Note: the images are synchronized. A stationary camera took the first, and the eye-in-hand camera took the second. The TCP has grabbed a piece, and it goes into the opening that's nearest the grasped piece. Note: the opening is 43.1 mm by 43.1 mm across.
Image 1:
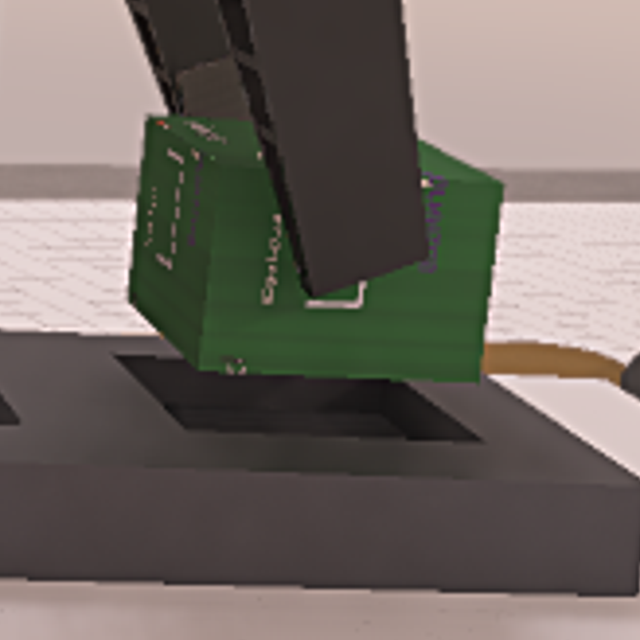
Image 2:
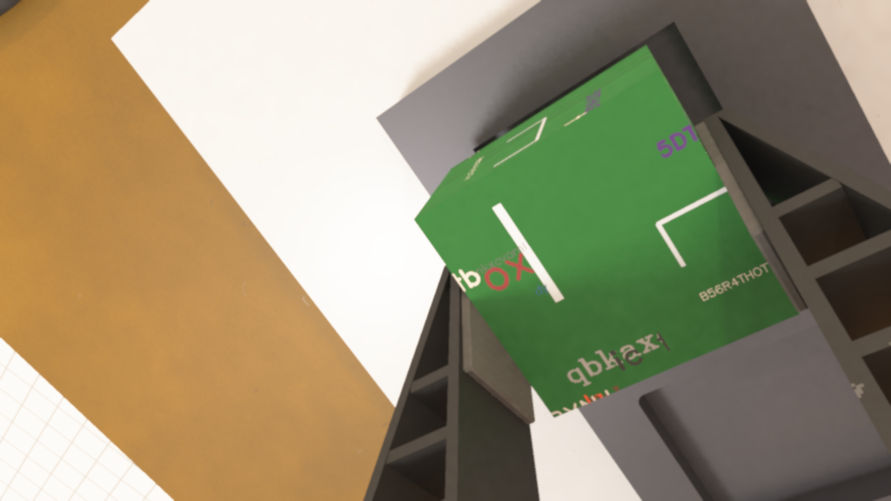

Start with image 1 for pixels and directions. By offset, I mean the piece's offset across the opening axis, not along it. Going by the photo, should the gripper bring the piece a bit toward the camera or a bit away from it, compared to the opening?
A bit toward the camera, 5 mm.
